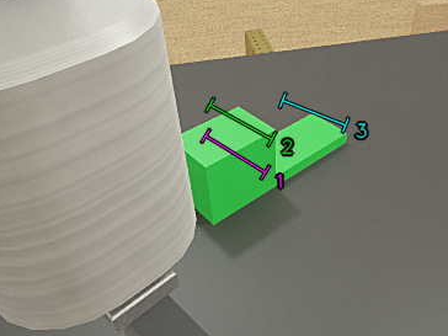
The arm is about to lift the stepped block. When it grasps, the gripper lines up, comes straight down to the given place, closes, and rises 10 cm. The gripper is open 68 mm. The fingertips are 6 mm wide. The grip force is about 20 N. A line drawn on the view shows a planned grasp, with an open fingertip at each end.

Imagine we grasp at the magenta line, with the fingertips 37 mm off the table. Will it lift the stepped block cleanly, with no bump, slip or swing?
Yes.
